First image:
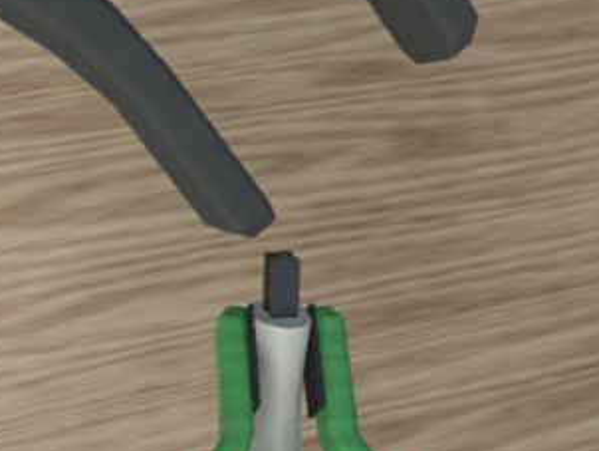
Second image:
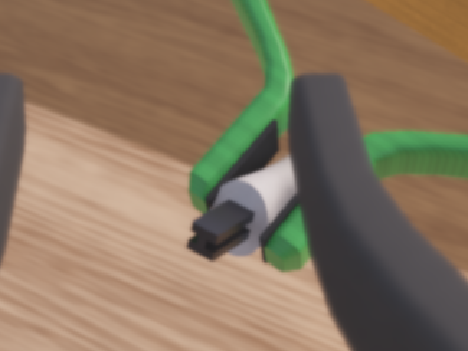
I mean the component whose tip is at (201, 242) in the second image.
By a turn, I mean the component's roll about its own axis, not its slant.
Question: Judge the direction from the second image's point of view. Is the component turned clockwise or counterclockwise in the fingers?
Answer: Counterclockwise
